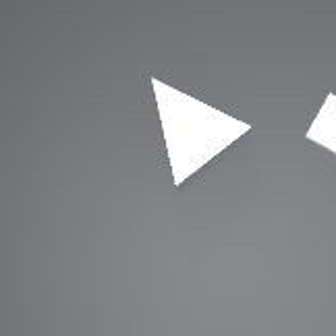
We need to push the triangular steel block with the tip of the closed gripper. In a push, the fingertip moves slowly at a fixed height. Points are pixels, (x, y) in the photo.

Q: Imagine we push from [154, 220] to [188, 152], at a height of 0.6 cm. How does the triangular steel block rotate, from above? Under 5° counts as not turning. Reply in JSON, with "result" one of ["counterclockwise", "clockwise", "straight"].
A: {"result": "counterclockwise"}
